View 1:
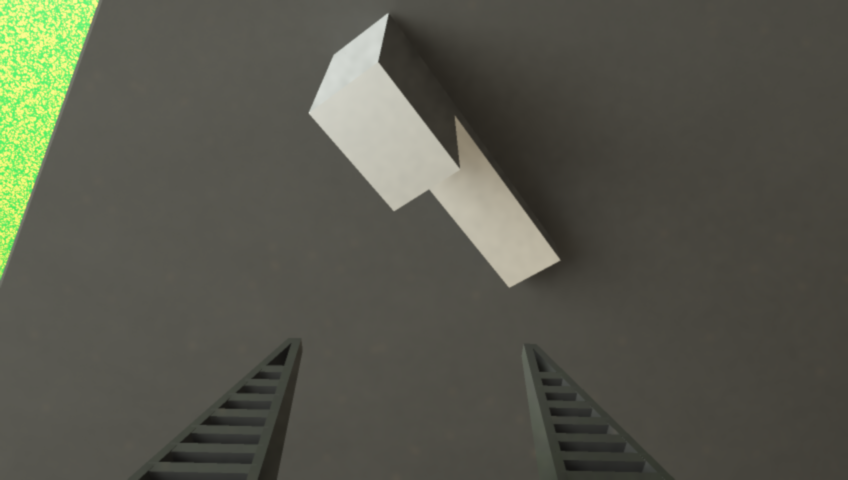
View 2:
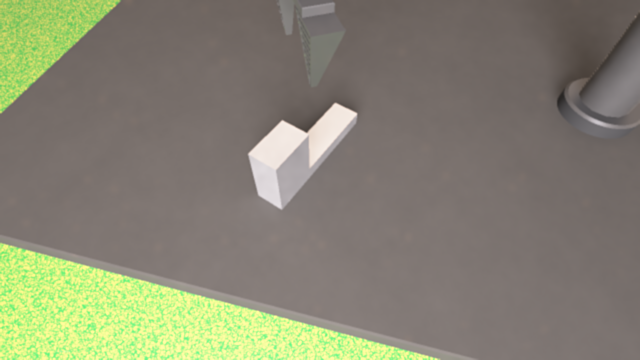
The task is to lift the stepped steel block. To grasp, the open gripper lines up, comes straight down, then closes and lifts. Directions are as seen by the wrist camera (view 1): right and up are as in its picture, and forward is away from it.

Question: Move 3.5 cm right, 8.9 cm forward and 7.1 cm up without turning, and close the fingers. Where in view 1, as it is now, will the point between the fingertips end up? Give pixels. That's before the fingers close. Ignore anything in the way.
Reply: [498, 144]

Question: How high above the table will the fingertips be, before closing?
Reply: 3.5 cm

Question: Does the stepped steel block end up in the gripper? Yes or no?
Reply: No
